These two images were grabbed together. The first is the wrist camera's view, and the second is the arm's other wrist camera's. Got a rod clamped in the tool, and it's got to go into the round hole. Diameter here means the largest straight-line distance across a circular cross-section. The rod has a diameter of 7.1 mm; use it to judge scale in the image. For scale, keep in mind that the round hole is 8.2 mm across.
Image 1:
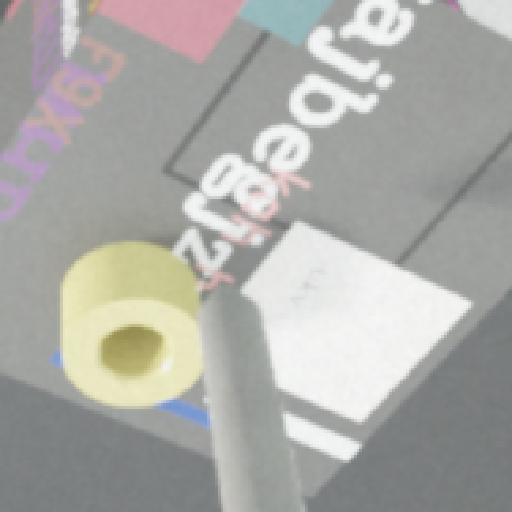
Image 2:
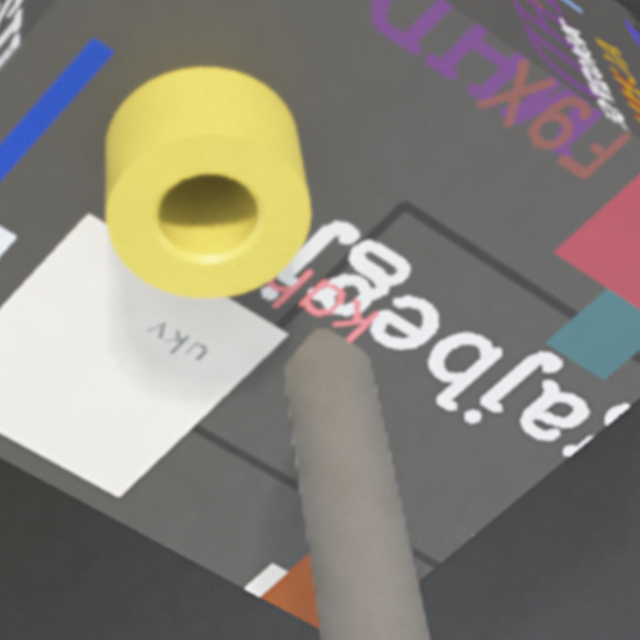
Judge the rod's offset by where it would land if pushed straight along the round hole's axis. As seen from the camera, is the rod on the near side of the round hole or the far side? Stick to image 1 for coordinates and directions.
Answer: near

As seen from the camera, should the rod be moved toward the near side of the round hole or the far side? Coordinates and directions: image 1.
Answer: far

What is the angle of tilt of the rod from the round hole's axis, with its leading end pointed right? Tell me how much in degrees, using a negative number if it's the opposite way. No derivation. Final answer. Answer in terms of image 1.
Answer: 0

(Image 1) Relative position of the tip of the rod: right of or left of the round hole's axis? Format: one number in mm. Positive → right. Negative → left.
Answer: 10.9

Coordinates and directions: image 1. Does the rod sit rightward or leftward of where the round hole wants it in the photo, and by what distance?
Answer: Rightward, 10.9 mm

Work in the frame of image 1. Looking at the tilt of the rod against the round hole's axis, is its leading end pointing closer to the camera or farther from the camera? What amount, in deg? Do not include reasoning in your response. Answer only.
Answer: 0°

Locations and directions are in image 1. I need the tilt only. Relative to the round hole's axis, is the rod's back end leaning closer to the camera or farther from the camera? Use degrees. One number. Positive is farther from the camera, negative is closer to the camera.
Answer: 0
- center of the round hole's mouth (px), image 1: [134, 354]
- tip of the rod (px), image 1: [225, 291]
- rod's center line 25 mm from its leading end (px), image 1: [257, 476]
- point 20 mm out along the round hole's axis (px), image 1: [145, 496]
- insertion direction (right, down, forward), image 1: [-0.01, -0.49, 0.87]
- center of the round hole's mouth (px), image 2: [208, 218]
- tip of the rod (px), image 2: [321, 338]
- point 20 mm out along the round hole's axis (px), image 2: [225, 392]
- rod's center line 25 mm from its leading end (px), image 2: [364, 580]
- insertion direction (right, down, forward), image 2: [-0.01, -0.49, 0.87]
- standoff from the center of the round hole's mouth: 2.0 mm
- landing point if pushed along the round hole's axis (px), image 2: [319, 322]
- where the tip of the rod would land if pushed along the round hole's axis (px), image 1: [222, 279]
